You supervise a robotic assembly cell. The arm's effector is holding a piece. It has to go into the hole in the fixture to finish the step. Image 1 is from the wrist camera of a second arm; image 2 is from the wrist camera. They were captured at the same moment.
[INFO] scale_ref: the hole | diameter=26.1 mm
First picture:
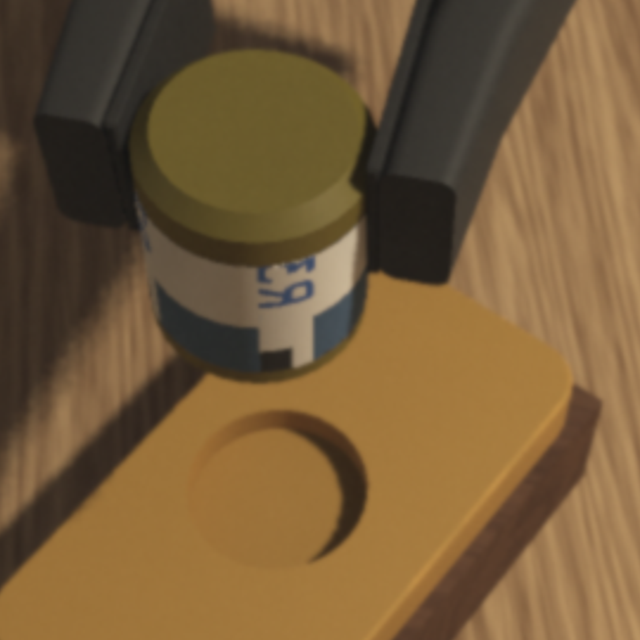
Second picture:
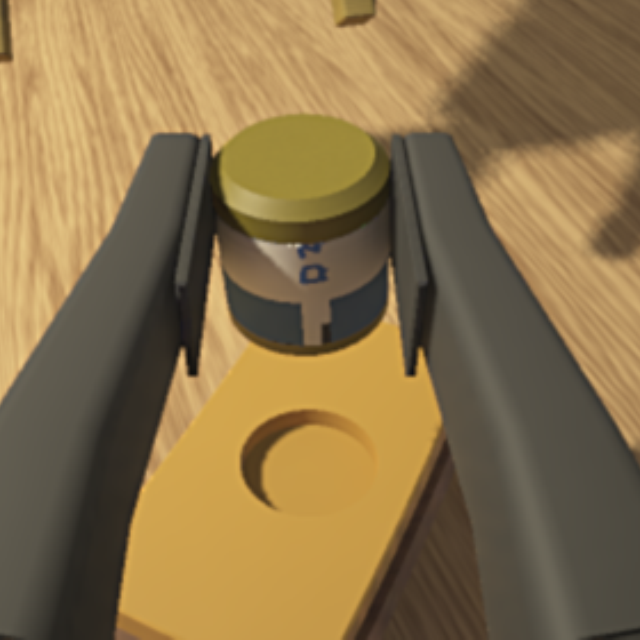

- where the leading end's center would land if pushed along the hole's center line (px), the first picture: [280, 482]
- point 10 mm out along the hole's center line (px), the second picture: [309, 430]
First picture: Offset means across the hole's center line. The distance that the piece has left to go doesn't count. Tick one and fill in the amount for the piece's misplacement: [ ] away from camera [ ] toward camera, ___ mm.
Away from camera, 0.7 mm
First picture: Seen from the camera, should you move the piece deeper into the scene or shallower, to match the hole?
Shallower
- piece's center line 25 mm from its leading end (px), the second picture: [299, 178]
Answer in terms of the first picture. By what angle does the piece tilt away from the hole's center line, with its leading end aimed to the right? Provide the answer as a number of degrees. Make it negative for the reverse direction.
-3
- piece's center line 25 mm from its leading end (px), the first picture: [255, 158]
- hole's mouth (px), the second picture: [309, 460]
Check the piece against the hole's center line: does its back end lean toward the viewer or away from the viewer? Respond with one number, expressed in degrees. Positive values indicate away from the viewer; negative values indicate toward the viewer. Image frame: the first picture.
-1
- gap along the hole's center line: 0.0433 m
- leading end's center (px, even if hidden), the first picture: [259, 302]
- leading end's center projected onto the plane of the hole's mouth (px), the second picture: [307, 464]
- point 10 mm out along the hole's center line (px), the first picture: [272, 452]
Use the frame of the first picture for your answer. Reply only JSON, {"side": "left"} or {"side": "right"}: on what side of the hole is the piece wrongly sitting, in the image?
{"side": "right"}
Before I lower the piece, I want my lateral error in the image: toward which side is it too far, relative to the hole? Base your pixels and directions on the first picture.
The right.
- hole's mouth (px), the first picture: [277, 487]
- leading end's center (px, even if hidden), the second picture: [308, 306]
